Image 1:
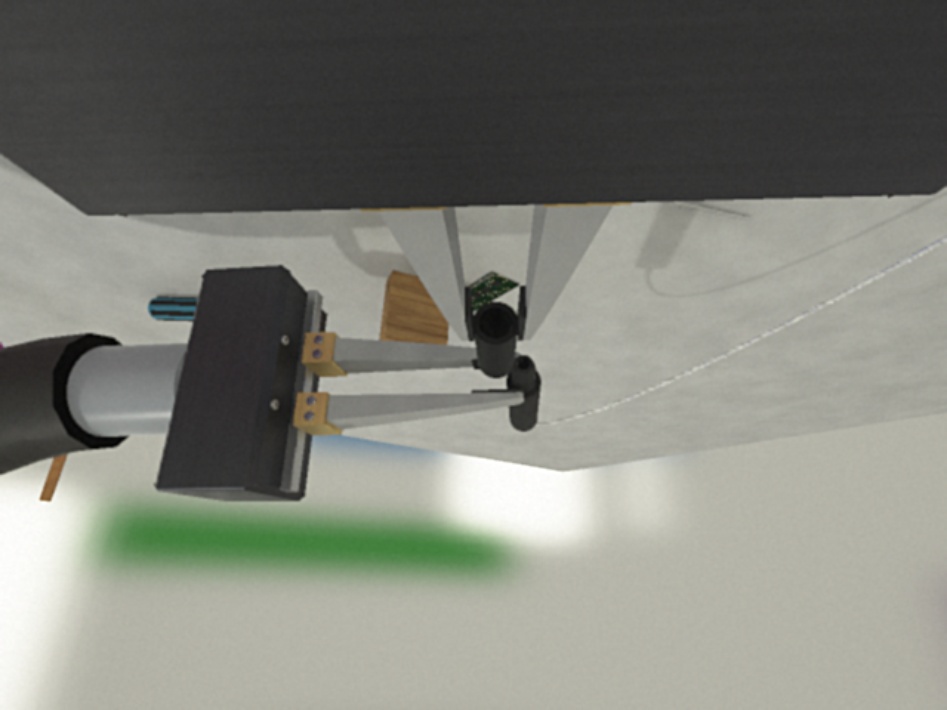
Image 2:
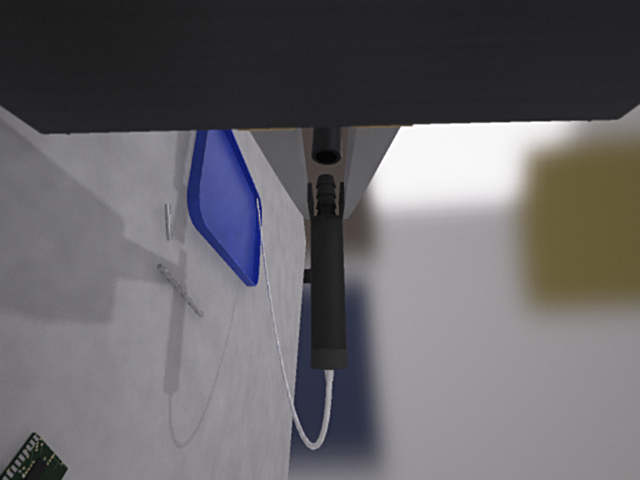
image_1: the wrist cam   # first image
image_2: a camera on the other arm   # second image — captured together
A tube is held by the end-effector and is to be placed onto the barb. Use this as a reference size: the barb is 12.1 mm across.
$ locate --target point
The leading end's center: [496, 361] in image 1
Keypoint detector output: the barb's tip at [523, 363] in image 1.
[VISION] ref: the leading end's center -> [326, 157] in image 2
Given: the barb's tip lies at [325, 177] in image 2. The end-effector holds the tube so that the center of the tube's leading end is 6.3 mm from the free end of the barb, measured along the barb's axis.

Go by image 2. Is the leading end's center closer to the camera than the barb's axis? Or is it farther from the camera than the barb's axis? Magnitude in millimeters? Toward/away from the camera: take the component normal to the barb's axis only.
12.8 mm closer
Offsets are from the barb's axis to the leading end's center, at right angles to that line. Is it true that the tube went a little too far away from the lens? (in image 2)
No
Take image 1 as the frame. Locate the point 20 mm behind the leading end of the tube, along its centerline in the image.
[495, 347]
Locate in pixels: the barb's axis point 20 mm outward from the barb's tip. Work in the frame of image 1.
[523, 348]
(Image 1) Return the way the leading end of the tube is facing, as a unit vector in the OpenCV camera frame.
[0.05, 0.30, 0.95]
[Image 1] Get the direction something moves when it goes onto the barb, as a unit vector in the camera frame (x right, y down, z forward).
[0.09, 0.36, 0.93]
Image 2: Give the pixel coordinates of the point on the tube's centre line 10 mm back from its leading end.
[327, 142]
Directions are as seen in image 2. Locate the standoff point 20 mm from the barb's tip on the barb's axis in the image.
[325, 148]
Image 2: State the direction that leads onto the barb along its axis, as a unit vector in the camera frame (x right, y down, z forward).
[0.01, 0.96, -0.28]
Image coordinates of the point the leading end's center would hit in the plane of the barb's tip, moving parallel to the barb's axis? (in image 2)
[326, 167]
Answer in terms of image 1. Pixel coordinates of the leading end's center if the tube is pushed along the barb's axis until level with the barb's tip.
[496, 365]
